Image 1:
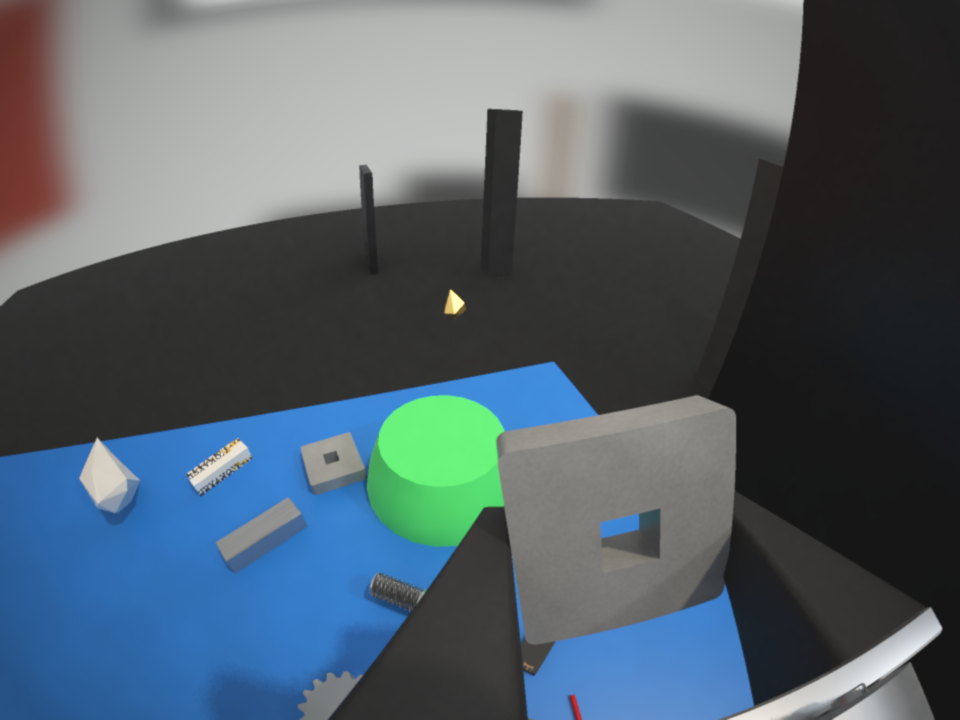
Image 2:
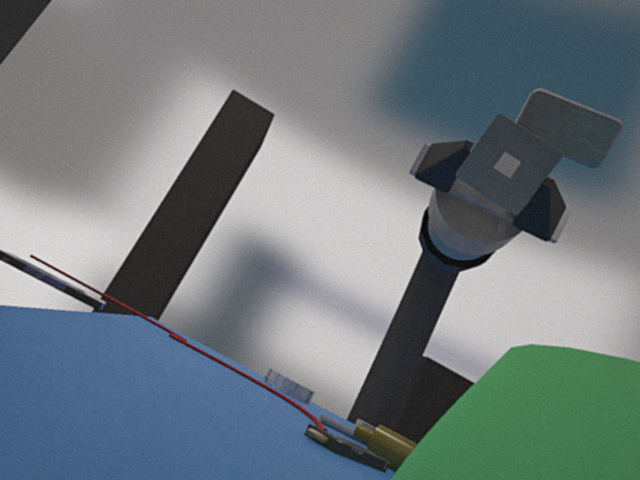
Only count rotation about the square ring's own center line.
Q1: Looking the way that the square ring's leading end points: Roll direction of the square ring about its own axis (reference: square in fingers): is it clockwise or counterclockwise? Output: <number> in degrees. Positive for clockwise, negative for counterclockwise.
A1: -8.0
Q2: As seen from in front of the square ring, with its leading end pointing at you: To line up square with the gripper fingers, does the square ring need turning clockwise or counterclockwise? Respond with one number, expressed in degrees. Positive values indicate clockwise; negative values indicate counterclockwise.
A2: -8.0
